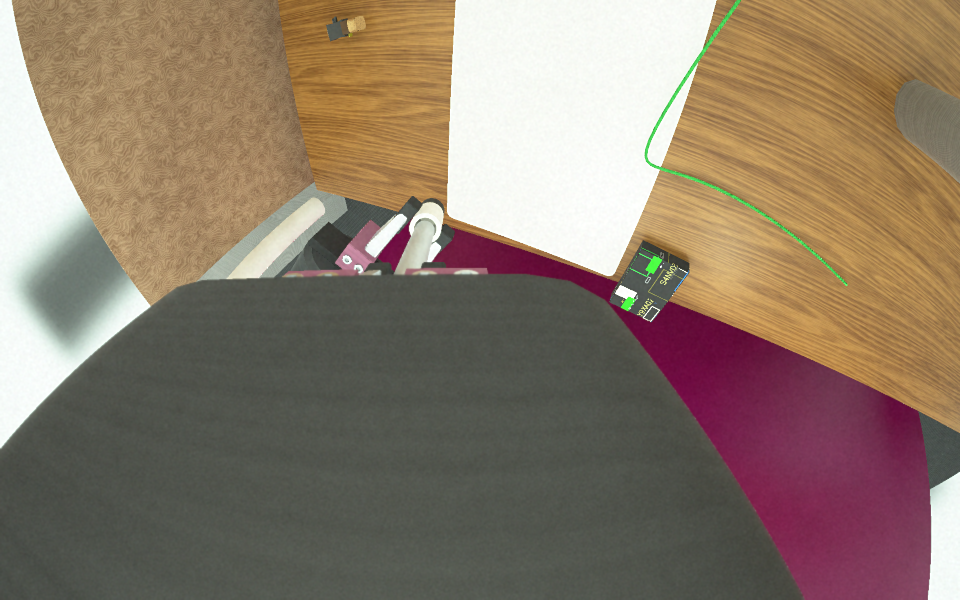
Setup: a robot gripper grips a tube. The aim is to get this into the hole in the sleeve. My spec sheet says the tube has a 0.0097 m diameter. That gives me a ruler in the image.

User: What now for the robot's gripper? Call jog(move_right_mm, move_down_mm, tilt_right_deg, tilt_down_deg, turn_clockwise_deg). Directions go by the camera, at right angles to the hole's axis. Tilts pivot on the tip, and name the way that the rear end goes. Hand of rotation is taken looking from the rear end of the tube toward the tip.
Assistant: jog(0.0, -0.1, 0, 0, 0)
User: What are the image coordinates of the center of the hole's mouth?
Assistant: (425, 228)
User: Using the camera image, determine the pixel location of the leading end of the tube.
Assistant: (424, 230)
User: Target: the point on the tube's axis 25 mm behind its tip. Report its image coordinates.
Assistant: (419, 245)
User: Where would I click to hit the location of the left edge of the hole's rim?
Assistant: (413, 229)
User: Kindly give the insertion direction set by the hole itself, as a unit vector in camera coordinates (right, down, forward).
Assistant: [-0.06, -0.43, 0.90]
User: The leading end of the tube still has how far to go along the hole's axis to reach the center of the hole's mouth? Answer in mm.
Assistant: Hard to tell from nearly end-on: probably 0 to 15 mm. A side view would settle it.
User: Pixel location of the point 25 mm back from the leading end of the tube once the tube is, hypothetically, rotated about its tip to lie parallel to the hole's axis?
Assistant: (419, 245)
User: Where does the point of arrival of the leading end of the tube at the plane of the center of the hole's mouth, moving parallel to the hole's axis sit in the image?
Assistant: (425, 228)
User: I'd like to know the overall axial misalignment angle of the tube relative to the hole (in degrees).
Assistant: 0
